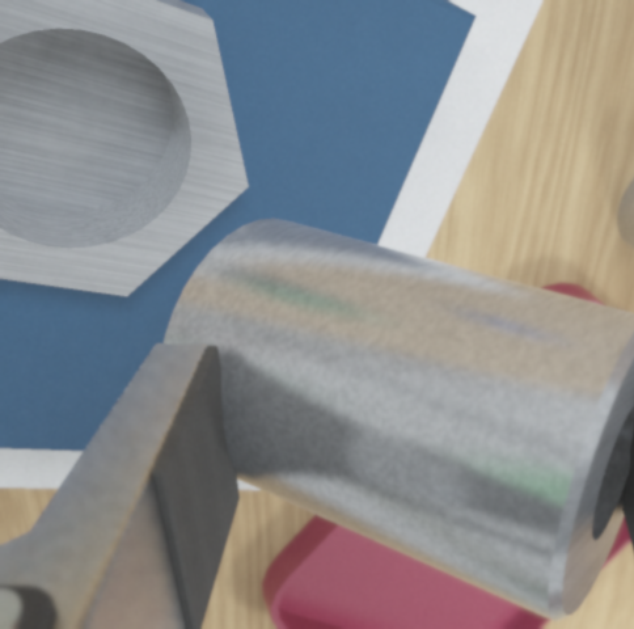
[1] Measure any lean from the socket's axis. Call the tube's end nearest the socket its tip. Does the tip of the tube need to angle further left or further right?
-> Further right
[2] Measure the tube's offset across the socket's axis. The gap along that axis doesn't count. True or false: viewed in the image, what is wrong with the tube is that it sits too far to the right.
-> True
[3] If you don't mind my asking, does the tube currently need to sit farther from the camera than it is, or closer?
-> closer
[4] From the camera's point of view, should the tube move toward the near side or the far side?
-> Toward the near side.
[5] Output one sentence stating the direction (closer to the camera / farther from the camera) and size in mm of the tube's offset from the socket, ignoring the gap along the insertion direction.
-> The tube is 18.2 mm farther from the camera.
